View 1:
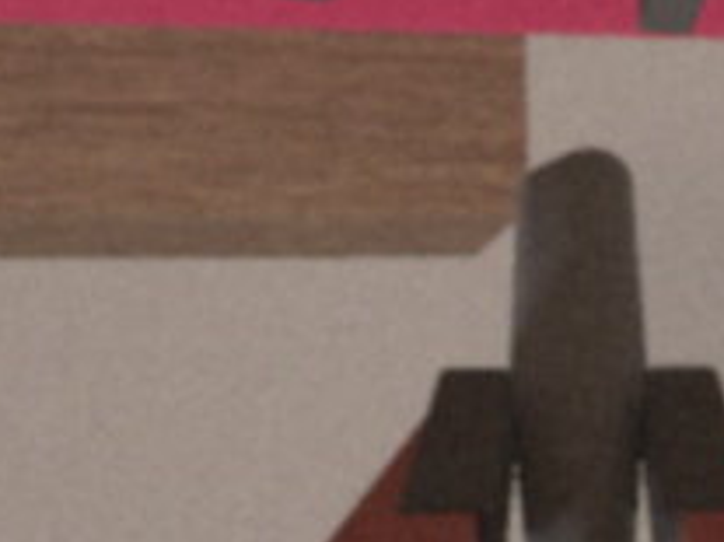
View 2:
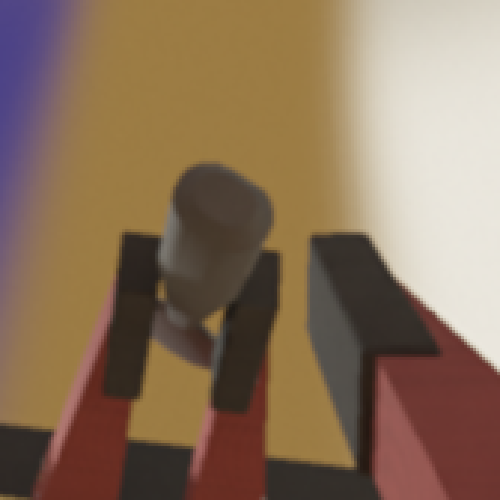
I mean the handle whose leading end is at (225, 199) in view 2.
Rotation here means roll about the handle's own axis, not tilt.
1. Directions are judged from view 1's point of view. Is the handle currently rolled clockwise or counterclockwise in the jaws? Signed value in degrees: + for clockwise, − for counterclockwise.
-27

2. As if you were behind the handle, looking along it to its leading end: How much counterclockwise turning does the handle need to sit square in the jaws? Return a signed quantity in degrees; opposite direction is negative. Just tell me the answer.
-27

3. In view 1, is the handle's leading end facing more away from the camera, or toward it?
Away

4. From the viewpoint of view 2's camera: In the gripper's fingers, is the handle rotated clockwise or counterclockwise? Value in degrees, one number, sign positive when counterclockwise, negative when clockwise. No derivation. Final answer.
-27

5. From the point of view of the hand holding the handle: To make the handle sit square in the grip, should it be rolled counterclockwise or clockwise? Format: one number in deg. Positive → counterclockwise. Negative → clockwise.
-27
